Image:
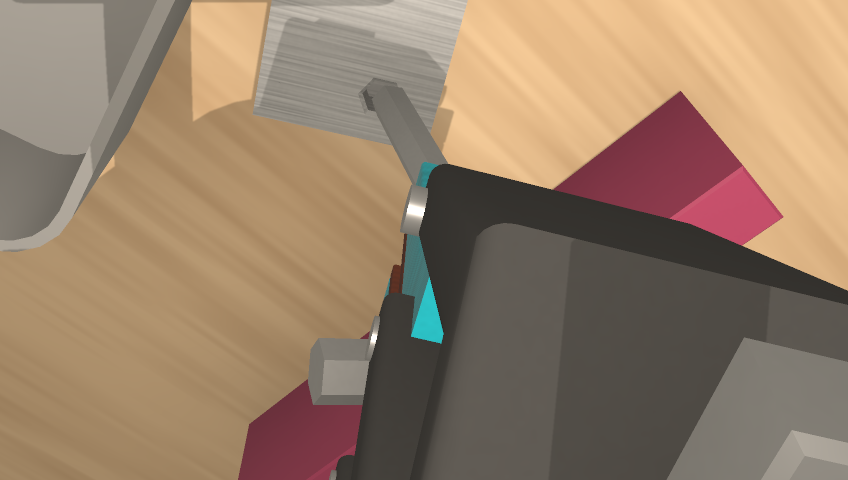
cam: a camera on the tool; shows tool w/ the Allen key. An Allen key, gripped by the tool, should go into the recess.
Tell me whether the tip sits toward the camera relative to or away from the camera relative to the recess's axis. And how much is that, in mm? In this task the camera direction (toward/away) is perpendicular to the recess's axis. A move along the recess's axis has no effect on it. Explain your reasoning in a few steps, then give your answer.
Tip at x=389, y=100, recess at x=380, y=98
Gap along the axis ≈ 7.7 mm
Pushed straight in, it lands at x=389, y=87
Its miss has a component of 11.8 px toward the camera
Scale that way ≈ 4.51 px/mm
Offset = 11.8 / 4.51 = 2.6 mm
So: 2.6 mm toward
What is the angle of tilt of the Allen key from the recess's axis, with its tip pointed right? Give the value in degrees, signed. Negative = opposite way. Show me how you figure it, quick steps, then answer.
Tip at x=389, y=100
20 mm back along its center line: x=414, y=145
If it were straight, that would be at x=389, y=141
The difference has a component of 25.3 px right
At about 5.48 px/mm, that's 25.3 / 5.48 = 4.6 mm
Its tail end leans asin(4.6 / 20) = 13° that way, so its tip points left
So: -13
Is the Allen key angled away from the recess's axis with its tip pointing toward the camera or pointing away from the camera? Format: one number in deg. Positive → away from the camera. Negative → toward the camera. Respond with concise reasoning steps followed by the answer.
Tip at x=389, y=100
20 mm back along its center line: x=414, y=145
If it were straight, that would be at x=389, y=141
The difference has a component of 5.8 px away from the camera
At about 5.04 px/mm, that's 5.8 / 5.04 = 1.2 mm
Its tail end leans asin(1.2 / 20) = 3° that way, so its tip points toward the camera
So: -3
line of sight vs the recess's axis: 21°
